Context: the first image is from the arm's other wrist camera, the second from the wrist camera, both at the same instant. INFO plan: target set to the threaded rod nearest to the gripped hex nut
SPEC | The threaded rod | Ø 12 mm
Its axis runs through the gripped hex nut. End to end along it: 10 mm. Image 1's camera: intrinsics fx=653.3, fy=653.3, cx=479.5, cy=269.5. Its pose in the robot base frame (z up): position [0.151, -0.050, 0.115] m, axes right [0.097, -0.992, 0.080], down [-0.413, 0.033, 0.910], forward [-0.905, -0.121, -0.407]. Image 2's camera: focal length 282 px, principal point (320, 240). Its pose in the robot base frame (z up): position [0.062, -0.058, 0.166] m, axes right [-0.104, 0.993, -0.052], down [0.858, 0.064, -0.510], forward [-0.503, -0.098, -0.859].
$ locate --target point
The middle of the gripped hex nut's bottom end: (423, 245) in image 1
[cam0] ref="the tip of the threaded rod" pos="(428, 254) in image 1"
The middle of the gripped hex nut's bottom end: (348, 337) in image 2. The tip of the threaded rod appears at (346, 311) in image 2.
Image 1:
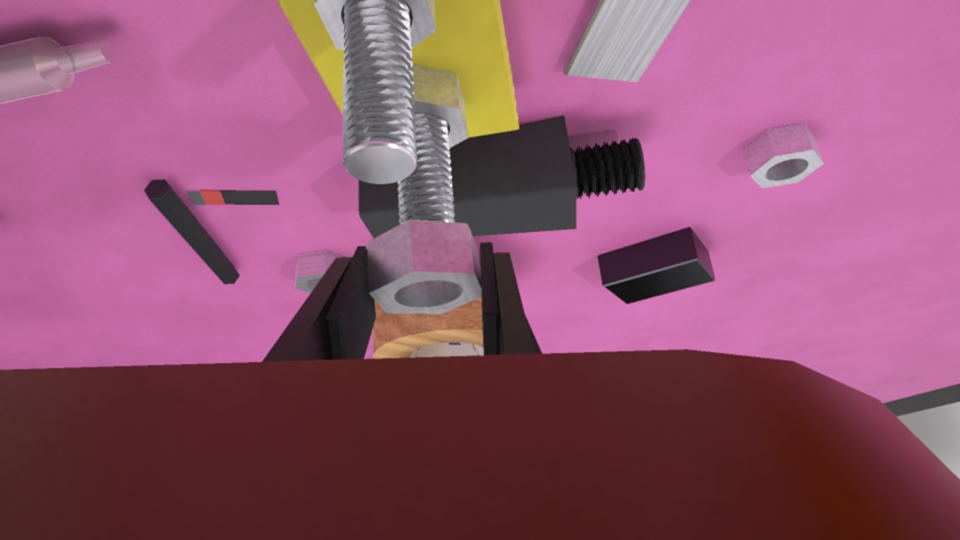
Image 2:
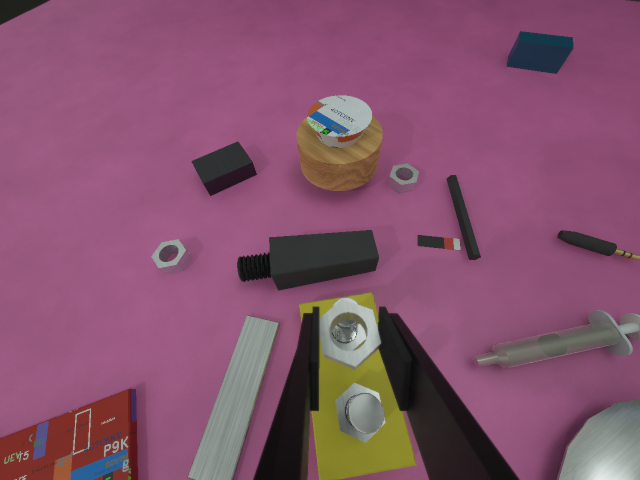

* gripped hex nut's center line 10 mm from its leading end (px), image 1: (428, 293)
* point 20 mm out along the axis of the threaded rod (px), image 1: (433, 347)
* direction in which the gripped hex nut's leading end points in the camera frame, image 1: [-0.13, -0.91, 0.40]
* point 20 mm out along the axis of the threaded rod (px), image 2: (347, 293)
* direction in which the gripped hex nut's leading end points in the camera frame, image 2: [0.10, 0.51, 0.85]
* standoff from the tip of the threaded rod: 3.0 mm
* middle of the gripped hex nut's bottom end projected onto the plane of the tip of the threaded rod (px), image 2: (348, 339)
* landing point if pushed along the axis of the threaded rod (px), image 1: (422, 231)

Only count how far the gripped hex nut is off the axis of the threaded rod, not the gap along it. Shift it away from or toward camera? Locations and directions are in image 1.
Away

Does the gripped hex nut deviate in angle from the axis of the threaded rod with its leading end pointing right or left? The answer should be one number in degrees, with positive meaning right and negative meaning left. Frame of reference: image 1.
-3

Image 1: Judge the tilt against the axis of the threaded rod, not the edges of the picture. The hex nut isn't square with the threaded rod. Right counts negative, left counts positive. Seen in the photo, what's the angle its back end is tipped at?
-3°

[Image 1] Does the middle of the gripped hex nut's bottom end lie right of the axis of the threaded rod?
no

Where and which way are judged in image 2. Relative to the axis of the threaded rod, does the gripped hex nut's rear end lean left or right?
left

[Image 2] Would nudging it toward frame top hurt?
No

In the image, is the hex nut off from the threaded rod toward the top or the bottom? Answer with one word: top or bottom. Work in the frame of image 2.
bottom
